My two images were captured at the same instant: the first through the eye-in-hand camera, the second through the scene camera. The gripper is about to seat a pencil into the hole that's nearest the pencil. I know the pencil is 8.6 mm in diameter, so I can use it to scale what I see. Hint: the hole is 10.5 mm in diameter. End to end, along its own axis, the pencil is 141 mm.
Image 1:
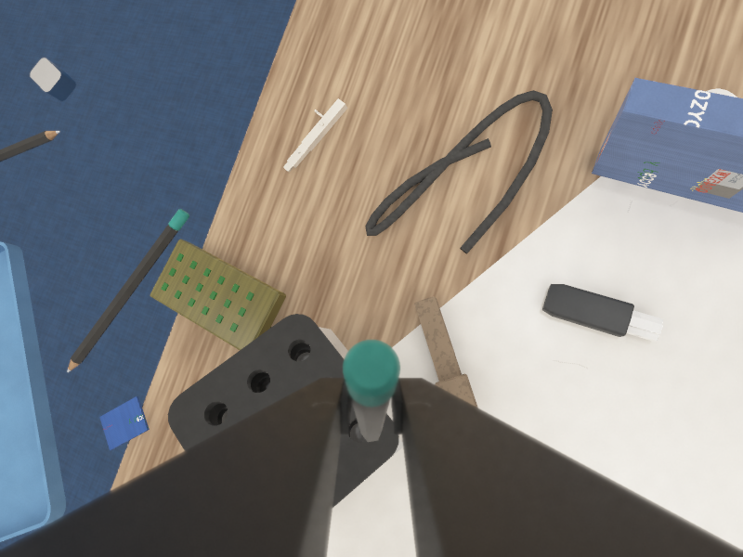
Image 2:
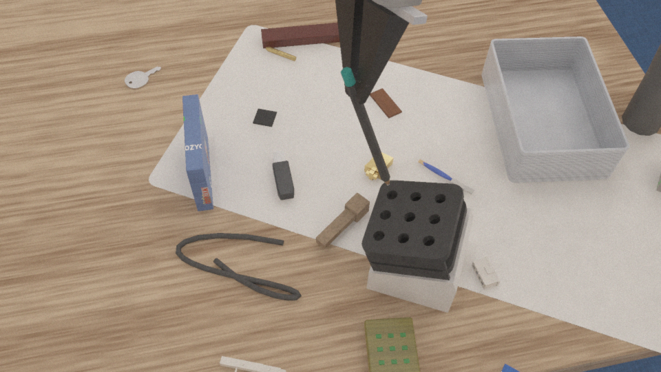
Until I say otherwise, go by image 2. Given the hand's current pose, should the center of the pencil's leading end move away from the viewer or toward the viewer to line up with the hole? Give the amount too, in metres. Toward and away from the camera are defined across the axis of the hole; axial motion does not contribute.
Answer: Toward, 0.0057 m

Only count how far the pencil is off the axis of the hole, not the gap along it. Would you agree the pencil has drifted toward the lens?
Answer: No

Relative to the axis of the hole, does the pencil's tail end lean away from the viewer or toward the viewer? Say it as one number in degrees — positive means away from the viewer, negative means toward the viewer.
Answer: 0.0
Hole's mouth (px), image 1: (359, 429)
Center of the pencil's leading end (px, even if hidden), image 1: (371, 433)
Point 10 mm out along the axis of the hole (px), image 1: (358, 427)
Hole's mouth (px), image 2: (391, 194)
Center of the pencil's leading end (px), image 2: (388, 185)
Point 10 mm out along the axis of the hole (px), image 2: (389, 188)
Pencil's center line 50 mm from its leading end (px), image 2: (375, 149)
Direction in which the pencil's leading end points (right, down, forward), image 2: [0.29, 0.62, 0.73]
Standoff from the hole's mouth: 0.0074 m
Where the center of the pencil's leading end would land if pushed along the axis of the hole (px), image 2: (390, 190)
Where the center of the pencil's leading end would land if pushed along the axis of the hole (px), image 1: (371, 434)
